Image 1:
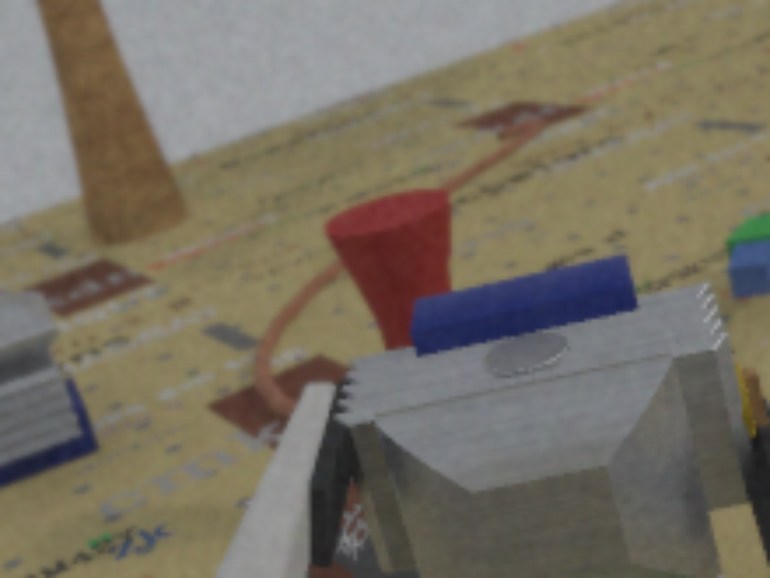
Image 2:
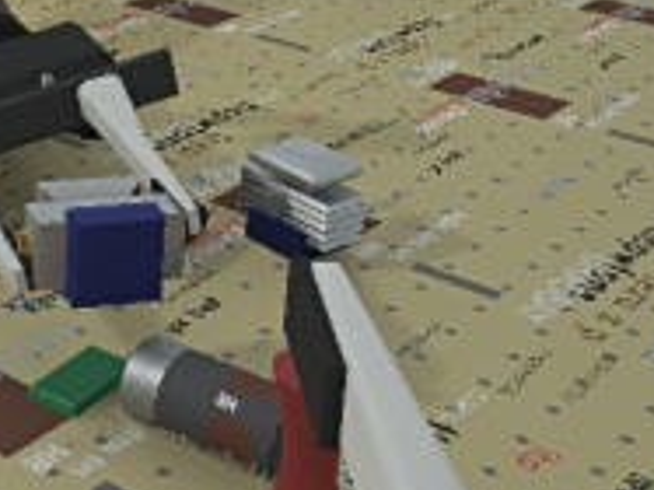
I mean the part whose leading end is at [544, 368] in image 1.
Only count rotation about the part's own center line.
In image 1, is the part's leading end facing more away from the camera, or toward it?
Away
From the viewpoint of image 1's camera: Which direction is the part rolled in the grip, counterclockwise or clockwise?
Counterclockwise
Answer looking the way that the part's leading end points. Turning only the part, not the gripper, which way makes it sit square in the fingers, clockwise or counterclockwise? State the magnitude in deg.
Clockwise, 15 deg
